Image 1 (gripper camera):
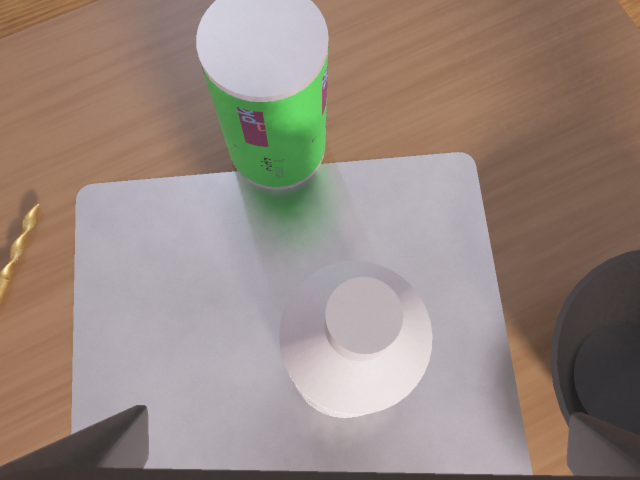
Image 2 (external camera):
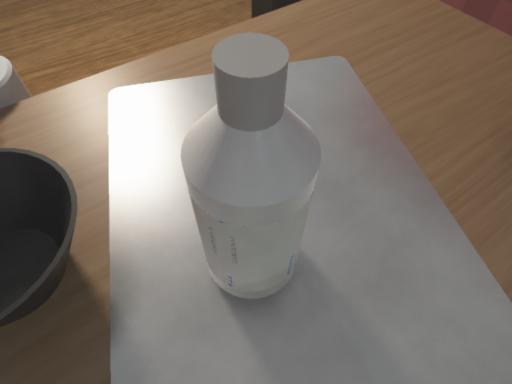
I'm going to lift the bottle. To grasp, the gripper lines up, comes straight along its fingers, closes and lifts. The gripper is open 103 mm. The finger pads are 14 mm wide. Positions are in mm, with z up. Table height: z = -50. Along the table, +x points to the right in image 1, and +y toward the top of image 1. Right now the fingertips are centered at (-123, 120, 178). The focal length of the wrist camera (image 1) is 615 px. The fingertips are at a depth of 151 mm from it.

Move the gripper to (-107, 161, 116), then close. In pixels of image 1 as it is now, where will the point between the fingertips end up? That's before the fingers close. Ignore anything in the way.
(388, 312)

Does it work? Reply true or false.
true
